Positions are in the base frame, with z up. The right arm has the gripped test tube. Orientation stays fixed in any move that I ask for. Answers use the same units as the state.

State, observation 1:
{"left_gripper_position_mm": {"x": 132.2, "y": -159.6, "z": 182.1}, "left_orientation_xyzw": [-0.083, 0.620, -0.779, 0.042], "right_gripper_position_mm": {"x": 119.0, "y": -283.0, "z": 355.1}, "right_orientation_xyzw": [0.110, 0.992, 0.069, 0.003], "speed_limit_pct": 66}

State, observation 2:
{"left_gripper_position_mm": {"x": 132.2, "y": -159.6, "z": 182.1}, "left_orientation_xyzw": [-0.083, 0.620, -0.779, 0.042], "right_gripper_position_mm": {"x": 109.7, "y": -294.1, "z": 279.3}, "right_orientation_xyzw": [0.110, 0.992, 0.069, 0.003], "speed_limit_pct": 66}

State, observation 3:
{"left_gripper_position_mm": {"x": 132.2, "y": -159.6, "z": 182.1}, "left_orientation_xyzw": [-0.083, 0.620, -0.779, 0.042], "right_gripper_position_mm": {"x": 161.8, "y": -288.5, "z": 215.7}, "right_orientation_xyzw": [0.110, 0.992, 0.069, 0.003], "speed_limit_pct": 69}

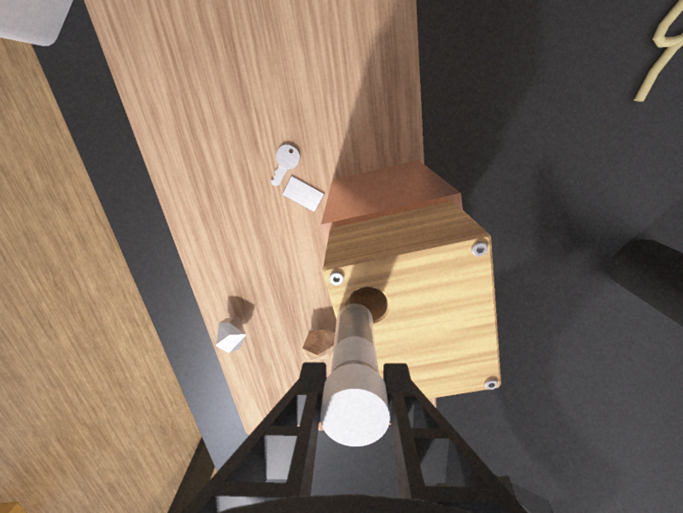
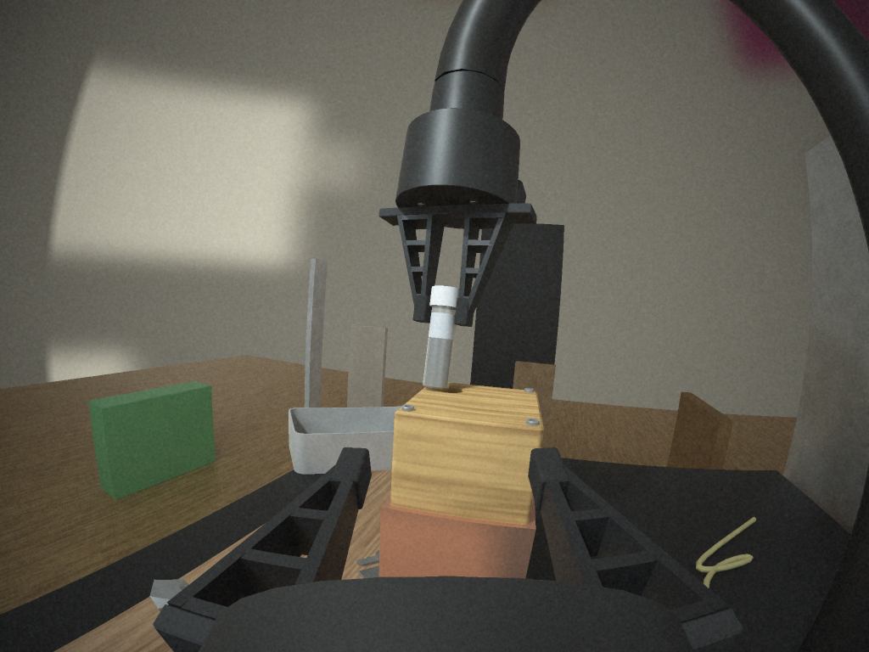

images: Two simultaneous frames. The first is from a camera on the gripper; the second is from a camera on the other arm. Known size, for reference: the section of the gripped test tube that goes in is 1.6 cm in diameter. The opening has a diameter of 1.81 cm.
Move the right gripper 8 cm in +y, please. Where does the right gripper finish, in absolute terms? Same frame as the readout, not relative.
{"x": 161.8, "y": -208.5, "z": 215.7}
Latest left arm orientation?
[-0.083, 0.620, -0.779, 0.042]
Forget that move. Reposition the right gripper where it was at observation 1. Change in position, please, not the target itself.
{"x": -42.8, "y": 5.5, "z": 139.4}
